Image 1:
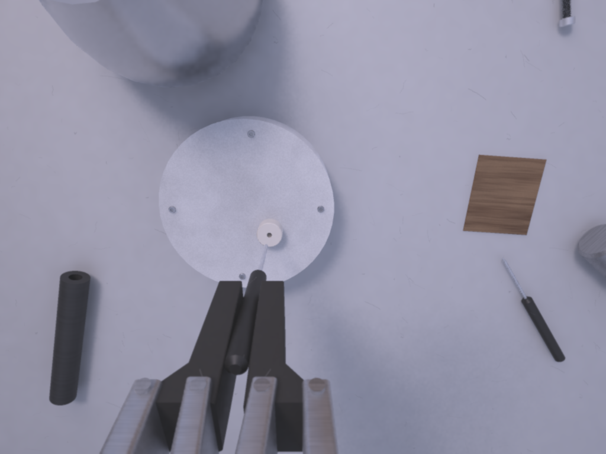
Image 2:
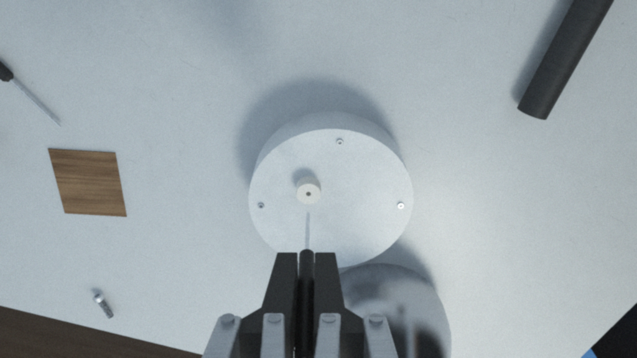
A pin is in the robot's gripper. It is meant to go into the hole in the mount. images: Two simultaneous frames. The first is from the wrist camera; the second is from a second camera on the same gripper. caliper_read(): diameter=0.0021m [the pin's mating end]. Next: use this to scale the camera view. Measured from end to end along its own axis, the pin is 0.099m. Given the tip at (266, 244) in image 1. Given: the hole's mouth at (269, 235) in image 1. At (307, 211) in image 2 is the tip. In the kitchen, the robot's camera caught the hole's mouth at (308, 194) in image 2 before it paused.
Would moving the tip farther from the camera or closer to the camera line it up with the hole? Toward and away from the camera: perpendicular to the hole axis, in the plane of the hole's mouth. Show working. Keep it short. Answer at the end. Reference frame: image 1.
Image 1: tip at (266, 244), hole at (269, 235)
Image 2: tip at (307, 211), hole at (308, 194)
Let g be the gap along the axis, d the offset away from image 1's camera, and s the offset to the right in image 1
s ≈ -0.3 mm
In image 1 it looks 4.9 mm out along the axis: 0.35 g + 0.94 d = 4.9
In image 2 it looks 9.6 mm out along the axis: 0.52 g - 0.84 d - 0.17 s = 9.6
Solving: g = 16.7 mm, d = -1.0 mm
=> farther
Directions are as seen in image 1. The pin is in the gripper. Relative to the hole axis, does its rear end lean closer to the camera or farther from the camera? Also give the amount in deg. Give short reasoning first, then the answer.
Tip at (266, 244)
50 mm back along its center line: (255, 289)
If it were straight, that would be at (256, 287)
The difference has a component of 2.2 px farther from the camera
At about 2.17 px/mm, that's 2.2 / 2.17 = 1.0 mm
Its rear end leans asin(1.0 / 50) = 1° that way, so its tip points closer to the camera
=> 1° farther
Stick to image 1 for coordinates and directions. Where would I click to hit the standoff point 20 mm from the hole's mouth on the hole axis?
(266, 248)
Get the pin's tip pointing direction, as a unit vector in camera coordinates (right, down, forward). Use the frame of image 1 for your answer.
[0.01, -0.34, 0.94]
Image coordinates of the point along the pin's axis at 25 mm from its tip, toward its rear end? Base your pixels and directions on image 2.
(307, 237)
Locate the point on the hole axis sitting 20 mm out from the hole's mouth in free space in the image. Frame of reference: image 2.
(307, 213)
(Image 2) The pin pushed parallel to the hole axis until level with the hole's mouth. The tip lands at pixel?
(308, 195)
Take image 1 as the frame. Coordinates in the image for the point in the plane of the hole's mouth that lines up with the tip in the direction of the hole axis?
(269, 233)
